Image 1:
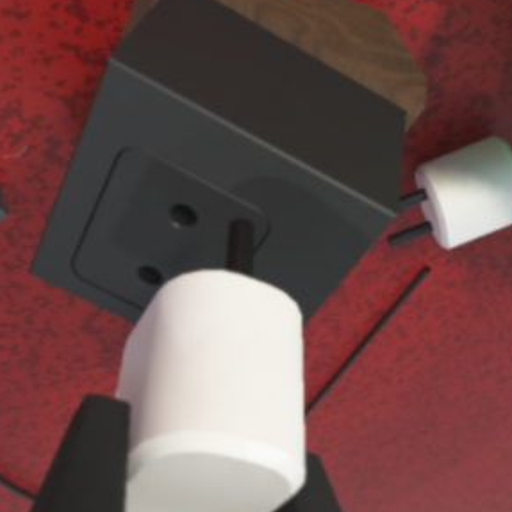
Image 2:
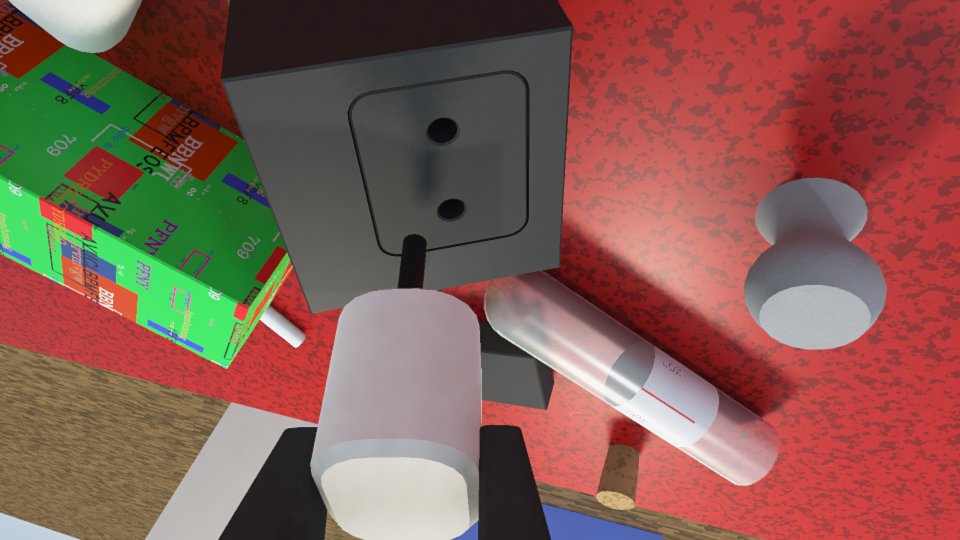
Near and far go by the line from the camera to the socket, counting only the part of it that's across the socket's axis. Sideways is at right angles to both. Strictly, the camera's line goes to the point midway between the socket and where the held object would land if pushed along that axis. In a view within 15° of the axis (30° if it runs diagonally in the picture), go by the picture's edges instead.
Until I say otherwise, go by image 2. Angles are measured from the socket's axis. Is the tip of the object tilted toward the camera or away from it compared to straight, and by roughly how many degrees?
Away from the camera, 2°
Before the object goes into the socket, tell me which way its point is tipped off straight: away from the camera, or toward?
Away
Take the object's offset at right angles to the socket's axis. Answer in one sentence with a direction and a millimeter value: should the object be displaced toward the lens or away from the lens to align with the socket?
It should be displaced 13.9 mm toward the lens.
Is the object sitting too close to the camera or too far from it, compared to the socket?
Too far
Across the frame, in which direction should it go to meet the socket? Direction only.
right
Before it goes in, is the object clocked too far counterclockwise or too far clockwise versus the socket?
clockwise
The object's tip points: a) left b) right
b
